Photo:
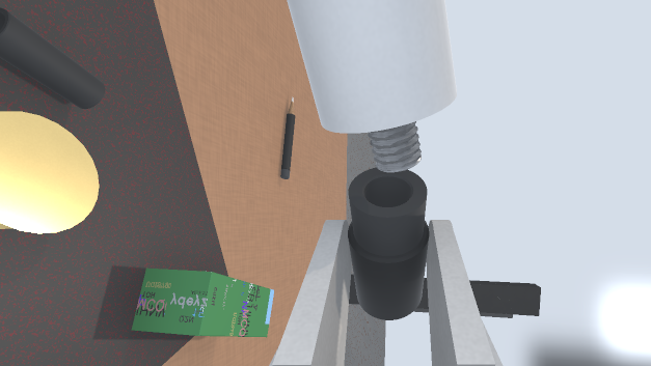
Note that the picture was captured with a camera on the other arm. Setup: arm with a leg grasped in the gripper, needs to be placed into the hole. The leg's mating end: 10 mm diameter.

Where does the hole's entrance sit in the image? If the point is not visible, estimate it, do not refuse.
x=387, y=190
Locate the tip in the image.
x=399, y=162
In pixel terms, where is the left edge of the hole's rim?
x=363, y=189
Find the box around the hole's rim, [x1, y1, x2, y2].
[364, 175, 411, 206]
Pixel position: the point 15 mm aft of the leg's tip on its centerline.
x=383, y=84
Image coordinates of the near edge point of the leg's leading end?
x=398, y=172
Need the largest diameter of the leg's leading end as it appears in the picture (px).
46
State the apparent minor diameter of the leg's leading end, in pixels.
19
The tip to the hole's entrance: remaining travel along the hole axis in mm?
5.7 mm
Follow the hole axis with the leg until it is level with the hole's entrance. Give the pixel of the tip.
x=398, y=184
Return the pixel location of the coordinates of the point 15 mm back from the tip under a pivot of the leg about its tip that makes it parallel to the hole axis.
x=400, y=88
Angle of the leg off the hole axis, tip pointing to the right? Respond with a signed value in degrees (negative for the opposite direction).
11.5
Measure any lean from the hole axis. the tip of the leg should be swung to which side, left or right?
left
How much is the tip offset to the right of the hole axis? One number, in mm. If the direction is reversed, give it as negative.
2.4
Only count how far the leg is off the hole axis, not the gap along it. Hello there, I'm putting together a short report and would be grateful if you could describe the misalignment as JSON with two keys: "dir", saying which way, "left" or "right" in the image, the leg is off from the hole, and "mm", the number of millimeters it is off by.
{"dir": "right", "mm": 2.4}
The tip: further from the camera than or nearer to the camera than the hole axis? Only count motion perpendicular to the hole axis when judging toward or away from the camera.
further
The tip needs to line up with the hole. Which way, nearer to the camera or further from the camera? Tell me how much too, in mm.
2.0 mm nearer
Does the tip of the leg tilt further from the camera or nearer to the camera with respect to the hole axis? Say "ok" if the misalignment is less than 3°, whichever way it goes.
nearer
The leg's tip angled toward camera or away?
toward
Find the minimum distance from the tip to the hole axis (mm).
3.1
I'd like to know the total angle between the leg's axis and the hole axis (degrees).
16.1
